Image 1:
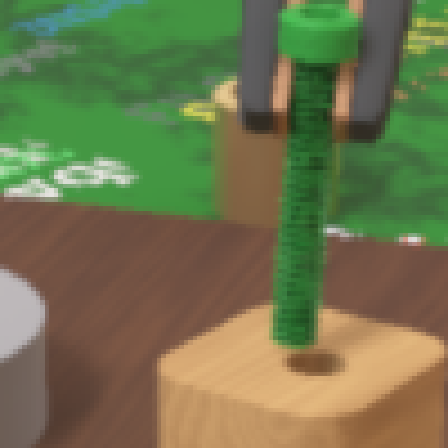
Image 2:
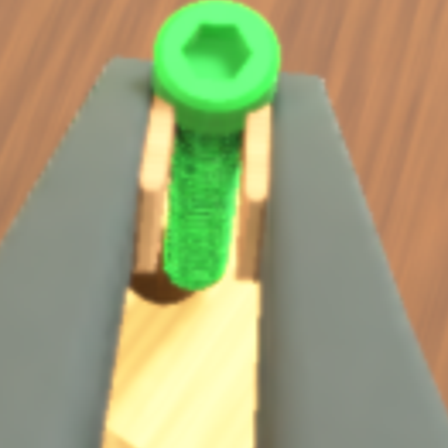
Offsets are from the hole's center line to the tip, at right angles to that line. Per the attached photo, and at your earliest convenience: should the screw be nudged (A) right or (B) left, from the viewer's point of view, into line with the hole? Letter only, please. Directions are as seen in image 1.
A

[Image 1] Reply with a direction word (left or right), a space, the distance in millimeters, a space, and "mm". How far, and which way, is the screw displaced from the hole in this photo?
left 2.3 mm

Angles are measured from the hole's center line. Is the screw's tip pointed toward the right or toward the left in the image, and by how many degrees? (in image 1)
Toward the left, 3°

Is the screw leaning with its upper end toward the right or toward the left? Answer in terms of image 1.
Its upper end is leaning toward the right.
